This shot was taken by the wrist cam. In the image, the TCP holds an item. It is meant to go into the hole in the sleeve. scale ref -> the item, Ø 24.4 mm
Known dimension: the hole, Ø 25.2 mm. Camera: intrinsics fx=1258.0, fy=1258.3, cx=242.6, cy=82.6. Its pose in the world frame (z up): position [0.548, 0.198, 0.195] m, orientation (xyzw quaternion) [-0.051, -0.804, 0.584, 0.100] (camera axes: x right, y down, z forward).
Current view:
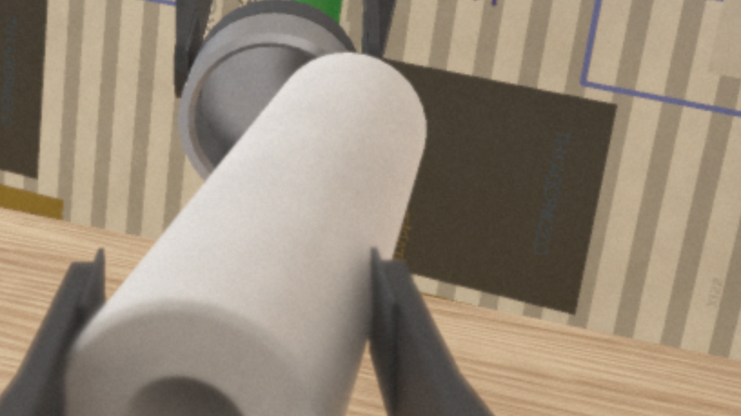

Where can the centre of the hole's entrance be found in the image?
(270, 122)
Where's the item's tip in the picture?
(348, 128)
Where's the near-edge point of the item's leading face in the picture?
(355, 53)
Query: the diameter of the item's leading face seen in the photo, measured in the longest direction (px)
154 px
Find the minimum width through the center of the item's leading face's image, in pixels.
146 px
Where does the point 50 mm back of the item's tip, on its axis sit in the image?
(291, 236)
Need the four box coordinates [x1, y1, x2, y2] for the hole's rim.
[194, 49, 347, 194]
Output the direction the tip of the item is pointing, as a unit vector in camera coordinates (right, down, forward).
[0.22, -0.23, 0.95]
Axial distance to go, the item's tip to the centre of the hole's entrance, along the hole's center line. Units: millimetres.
4.6 mm
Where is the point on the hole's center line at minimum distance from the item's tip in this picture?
(269, 132)
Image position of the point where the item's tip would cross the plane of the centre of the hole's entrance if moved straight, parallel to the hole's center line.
(348, 118)
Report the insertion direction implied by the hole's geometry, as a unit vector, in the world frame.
[-0.27, -0.96, 0.01]
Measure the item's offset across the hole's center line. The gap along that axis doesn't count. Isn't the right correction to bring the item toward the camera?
No
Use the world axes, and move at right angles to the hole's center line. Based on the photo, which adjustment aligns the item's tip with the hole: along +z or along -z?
-z
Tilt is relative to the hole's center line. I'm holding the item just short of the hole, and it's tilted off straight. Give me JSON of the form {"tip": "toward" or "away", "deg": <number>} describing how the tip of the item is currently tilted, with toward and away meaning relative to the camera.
{"tip": "away", "deg": 4}
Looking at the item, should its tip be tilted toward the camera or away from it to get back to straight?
toward
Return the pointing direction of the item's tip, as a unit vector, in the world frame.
[-0.41, -0.91, -0.05]
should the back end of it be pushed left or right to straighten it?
right
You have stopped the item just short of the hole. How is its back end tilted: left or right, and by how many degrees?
Left, 8°
